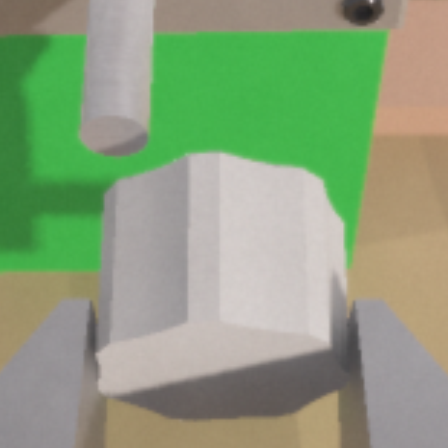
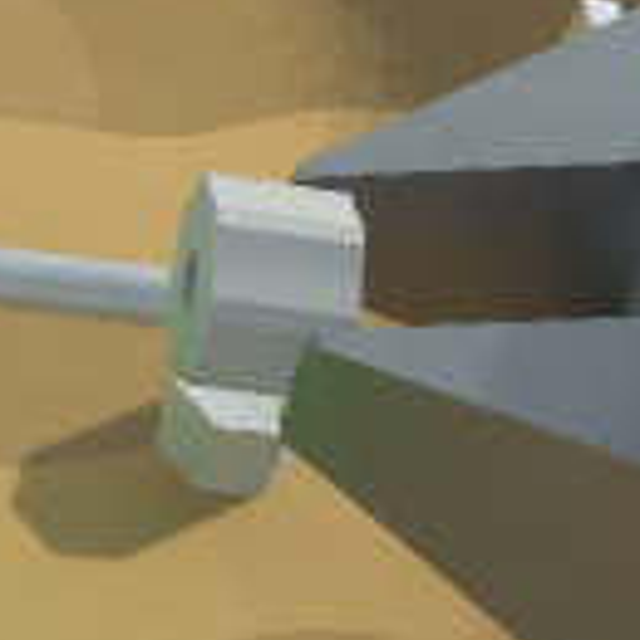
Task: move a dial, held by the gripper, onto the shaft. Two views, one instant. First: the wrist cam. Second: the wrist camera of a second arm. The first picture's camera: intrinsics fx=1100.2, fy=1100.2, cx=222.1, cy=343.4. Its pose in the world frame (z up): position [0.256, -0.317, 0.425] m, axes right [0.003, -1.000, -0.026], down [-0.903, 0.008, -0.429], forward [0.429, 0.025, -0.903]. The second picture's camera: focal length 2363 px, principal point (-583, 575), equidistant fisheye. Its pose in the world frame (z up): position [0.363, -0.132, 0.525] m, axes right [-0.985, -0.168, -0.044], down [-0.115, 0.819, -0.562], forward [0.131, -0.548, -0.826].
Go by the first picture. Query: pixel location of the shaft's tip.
(114, 136)
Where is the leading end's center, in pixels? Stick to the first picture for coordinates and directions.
(220, 219)
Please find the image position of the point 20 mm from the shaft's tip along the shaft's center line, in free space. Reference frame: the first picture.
(104, 321)
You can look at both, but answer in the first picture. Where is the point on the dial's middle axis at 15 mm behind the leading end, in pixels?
(220, 356)
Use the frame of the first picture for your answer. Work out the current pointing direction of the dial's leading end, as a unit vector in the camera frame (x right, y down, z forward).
[0.00, -0.91, 0.41]
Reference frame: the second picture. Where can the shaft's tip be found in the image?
(163, 298)
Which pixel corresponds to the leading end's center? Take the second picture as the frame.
(190, 279)
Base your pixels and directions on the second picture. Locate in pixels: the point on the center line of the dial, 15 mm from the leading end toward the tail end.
(316, 298)
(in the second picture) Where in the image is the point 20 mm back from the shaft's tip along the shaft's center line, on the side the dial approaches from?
(340, 321)
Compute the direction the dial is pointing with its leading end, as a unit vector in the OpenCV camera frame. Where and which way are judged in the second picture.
[-0.99, -0.12, 0.11]
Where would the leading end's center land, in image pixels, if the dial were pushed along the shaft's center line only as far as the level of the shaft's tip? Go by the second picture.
(148, 274)
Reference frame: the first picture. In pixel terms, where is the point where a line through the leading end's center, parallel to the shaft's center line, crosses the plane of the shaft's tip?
(220, 178)
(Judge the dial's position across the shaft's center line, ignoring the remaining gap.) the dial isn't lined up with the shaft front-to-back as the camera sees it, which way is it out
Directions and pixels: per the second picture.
back, away from the camera
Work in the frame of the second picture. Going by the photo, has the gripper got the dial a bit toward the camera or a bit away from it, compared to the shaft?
A bit away from the camera, 12.3 mm.
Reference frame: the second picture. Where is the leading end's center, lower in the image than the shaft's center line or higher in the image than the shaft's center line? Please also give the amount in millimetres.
higher, 2.4 mm
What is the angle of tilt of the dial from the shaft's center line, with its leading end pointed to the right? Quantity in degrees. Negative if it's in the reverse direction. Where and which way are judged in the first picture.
0
